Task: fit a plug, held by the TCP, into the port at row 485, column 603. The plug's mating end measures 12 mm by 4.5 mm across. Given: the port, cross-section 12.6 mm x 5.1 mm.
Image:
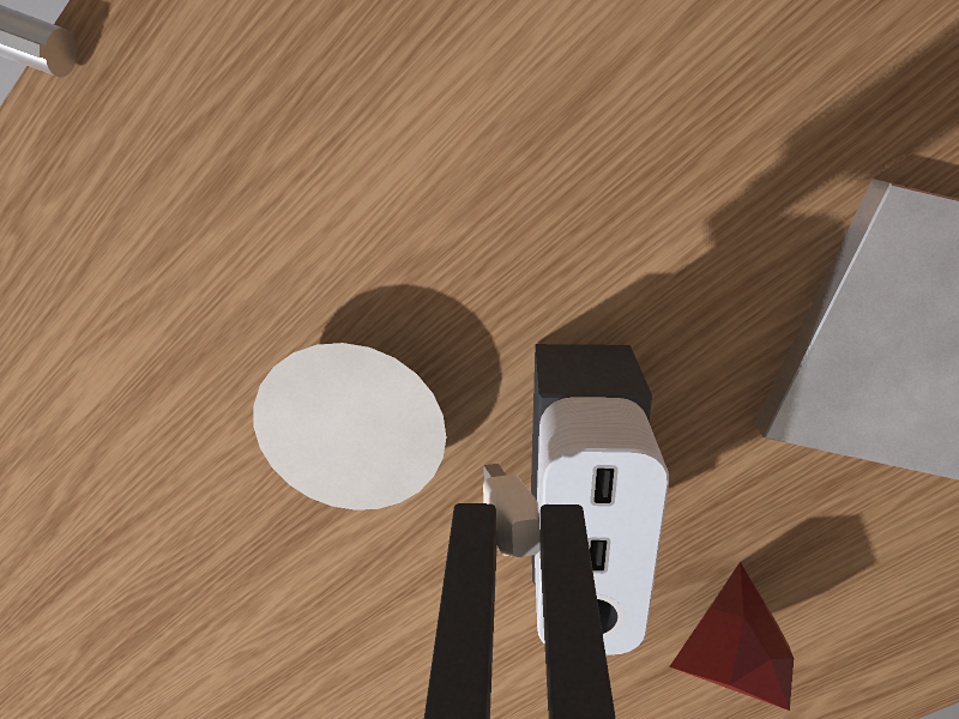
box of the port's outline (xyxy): [593, 467, 614, 503]
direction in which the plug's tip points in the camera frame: [-0.21, -0.17, 0.96]
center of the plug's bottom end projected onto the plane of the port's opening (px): (492, 476)
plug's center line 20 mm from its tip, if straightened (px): (489, 530)
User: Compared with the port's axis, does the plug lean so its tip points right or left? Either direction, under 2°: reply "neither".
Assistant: left
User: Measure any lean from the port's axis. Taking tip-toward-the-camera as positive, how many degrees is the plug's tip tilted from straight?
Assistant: -13 degrees
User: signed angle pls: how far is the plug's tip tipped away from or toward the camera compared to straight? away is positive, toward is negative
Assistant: +13°
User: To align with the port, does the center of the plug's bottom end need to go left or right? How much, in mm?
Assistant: 32.5 mm right
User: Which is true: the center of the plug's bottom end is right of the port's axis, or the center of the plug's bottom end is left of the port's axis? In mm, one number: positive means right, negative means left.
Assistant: -32.5
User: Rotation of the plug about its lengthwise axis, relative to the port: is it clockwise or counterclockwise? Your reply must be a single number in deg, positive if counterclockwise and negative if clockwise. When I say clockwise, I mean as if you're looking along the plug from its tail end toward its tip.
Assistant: 1
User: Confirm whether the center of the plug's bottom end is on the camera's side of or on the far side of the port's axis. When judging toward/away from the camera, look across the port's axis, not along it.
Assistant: camera's side
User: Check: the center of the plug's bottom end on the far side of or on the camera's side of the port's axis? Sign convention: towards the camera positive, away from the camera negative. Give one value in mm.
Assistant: 5.9
